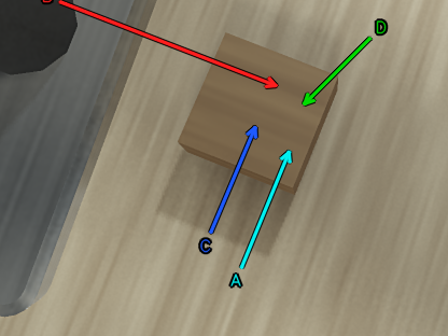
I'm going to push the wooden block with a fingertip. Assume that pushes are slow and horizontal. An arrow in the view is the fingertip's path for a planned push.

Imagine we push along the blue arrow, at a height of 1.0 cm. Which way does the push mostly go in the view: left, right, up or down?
up

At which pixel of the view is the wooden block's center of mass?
(260, 115)

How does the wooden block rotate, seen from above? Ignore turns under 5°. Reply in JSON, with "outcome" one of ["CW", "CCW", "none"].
{"outcome": "none"}
